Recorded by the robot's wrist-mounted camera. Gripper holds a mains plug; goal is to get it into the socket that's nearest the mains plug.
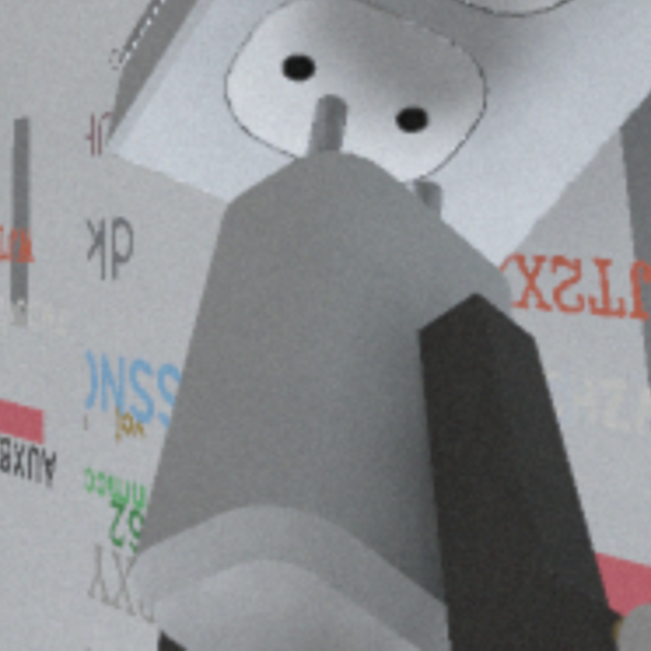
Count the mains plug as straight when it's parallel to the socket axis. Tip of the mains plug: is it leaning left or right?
Right.

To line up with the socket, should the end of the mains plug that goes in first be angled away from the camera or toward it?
away

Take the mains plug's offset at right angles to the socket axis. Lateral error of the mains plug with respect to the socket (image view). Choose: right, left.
Right

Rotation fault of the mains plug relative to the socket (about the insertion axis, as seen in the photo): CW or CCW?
CW

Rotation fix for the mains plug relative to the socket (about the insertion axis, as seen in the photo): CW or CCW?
CCW

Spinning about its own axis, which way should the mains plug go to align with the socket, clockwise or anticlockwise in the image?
It should go anticlockwise.
